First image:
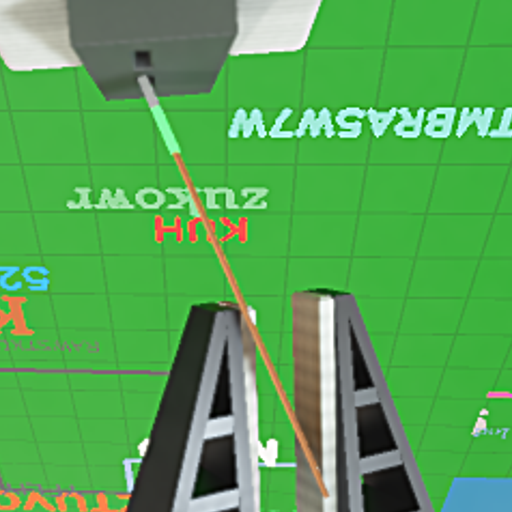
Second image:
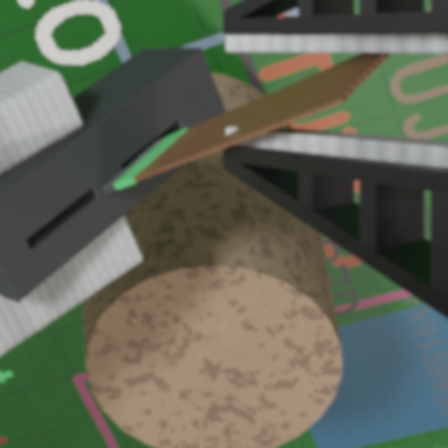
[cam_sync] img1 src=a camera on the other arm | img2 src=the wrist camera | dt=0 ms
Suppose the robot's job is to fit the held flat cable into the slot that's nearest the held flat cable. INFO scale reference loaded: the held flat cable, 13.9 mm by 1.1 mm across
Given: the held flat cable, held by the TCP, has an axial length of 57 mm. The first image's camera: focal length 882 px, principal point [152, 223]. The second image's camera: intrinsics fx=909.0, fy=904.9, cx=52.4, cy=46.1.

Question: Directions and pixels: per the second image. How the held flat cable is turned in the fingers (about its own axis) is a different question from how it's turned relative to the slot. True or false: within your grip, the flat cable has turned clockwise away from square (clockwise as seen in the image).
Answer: False
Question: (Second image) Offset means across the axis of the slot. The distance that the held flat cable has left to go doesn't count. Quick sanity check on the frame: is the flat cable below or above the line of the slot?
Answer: Below
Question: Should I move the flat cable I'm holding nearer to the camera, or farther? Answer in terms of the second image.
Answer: I should move it farther.
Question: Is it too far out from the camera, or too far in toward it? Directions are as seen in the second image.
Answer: Too far in toward the camera, 4.7 mm.
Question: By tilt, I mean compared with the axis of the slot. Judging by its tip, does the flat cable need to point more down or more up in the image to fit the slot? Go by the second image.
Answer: up
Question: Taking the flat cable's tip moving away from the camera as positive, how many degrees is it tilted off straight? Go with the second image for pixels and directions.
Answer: 12°
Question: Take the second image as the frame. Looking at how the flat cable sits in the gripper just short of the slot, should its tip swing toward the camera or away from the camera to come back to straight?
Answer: Its tip should swing 12° toward the camera.
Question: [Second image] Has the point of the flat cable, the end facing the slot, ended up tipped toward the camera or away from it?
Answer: Away from it
